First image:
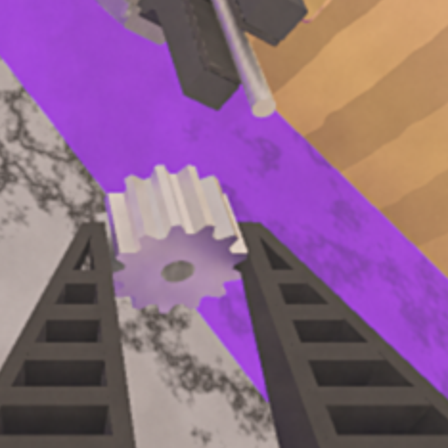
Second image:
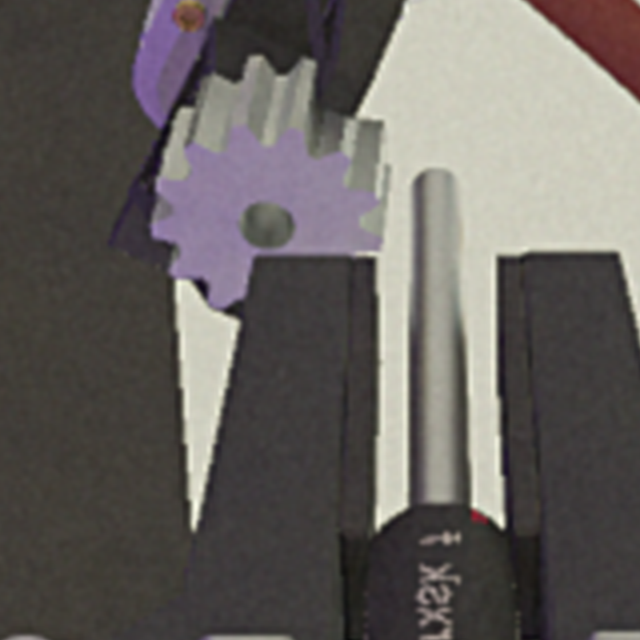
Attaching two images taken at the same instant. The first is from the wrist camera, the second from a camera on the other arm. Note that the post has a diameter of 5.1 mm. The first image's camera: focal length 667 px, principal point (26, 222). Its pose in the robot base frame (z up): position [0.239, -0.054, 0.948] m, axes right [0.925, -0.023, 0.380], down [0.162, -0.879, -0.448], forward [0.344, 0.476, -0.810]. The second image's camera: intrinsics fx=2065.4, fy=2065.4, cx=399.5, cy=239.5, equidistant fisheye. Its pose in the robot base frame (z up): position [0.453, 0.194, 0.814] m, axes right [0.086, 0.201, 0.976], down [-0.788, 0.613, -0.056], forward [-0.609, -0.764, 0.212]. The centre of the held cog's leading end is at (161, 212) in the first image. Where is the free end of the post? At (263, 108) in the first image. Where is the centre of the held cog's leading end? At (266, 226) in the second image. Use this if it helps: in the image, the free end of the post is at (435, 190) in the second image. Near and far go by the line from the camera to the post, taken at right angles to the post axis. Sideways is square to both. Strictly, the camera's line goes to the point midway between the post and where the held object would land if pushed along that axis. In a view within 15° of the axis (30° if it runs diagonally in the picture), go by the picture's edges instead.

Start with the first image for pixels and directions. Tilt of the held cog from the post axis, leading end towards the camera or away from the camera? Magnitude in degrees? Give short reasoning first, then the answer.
If it were straight, the held cog would be seen about 48° from end-on
It's seen about 47° from end-on
Its tail end leans 48 - 47 = 1° towards the camera, so its leading end points away from the camera
=> away, 1°

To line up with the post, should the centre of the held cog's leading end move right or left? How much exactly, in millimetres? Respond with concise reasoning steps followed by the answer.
Leading end at (161, 212), post at (263, 108)
Gap along the axis ≈ 23.8 mm
Pushed straight on, it lands at (147, 137)
Its miss has a component of 120.0 px left
Scale that way ≈ 4.61 px/mm
Offset = 120.0 / 4.61 = 26.0 mm
=> right, 26.0 mm

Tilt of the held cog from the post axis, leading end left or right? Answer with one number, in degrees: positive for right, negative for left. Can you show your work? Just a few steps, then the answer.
Leading end at (161, 212)
10 mm back along its center line: (171, 248)
If it were straight, that would be at (168, 249)
The difference has a component of 3.0 px right
At about 5.16 px/mm, that's 3.0 / 5.16 = 0.6 mm
Its tail end leans asin(0.6 / 10) = 3° that way, so its leading end points left
=> -3

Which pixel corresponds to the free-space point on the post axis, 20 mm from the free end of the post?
(287, 169)

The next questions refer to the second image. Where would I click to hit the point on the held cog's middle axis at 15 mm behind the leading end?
(280, 157)

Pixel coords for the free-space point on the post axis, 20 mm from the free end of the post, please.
(434, 96)

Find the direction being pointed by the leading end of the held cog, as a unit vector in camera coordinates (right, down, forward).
[-0.05, 0.55, -0.84]

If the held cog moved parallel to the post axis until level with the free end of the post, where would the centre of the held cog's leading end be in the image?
(252, 345)
